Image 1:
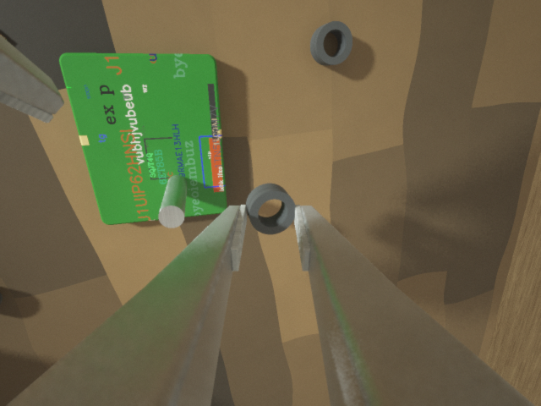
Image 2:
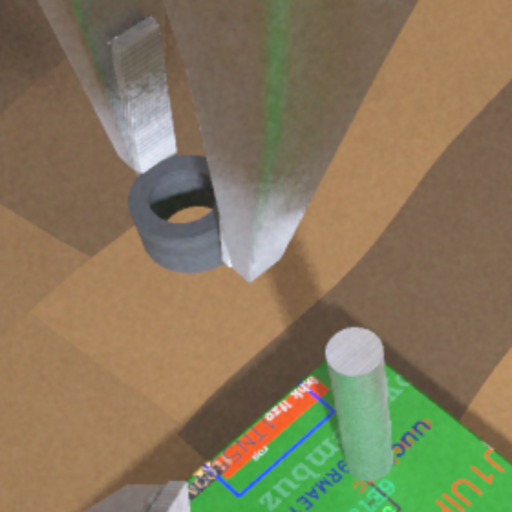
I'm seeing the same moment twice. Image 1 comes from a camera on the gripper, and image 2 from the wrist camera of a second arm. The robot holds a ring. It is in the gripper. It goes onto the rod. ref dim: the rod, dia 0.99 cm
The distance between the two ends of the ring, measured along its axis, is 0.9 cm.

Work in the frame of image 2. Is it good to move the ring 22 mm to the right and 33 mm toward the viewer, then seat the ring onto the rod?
Yes. It's already straight, so go ahead.
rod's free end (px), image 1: [171, 217]
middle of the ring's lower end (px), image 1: [267, 204]
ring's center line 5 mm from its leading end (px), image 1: [270, 208]
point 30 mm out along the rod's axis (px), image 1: [163, 259]
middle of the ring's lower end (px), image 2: [195, 232]
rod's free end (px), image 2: [354, 351]
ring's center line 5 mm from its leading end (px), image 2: [189, 213]
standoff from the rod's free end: 0 mm
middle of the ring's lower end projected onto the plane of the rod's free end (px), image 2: [195, 232]
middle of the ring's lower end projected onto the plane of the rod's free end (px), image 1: [267, 204]
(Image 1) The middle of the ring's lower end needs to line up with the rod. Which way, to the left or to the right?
left
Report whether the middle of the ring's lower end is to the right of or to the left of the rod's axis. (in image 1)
right
